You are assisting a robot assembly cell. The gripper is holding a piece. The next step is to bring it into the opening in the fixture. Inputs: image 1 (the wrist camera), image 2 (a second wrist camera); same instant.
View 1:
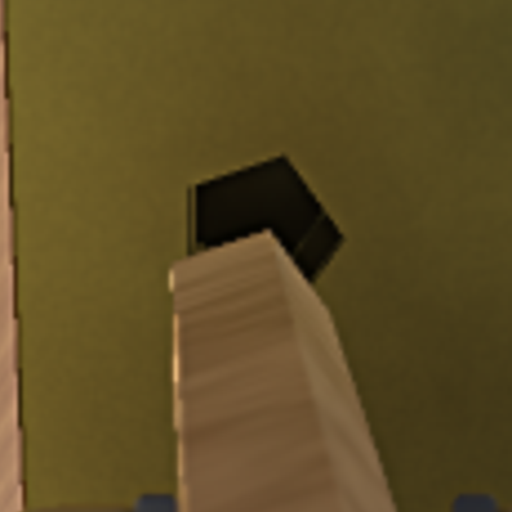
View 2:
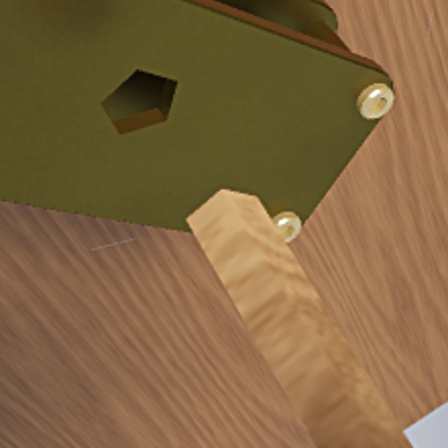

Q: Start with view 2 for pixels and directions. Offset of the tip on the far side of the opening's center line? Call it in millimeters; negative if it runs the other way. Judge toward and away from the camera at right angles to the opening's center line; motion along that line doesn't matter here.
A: -0.5
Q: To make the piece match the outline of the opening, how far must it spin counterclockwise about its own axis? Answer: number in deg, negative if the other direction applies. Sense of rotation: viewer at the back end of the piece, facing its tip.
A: 0
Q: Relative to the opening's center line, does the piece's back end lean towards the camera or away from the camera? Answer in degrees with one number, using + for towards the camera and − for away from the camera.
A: -1
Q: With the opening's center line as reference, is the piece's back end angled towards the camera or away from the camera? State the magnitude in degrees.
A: 1° away
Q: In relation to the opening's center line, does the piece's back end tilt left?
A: yes
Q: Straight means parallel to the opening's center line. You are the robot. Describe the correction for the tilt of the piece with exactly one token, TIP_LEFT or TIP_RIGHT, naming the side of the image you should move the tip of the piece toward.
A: TIP_LEFT
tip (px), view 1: [243, 313]
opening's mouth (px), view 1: [258, 239]
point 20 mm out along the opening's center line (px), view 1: [257, 291]
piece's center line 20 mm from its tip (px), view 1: [255, 383]
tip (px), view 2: [222, 216]
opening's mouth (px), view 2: [140, 102]
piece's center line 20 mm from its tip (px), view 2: [283, 318]
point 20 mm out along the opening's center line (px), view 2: [195, 185]
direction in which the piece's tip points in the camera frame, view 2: [-0.51, -0.71, 0.49]
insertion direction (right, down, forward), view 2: [-0.54, -0.68, 0.51]
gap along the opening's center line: 27.8 mm
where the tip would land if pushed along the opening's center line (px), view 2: [143, 98]
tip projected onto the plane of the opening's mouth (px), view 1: [246, 239]
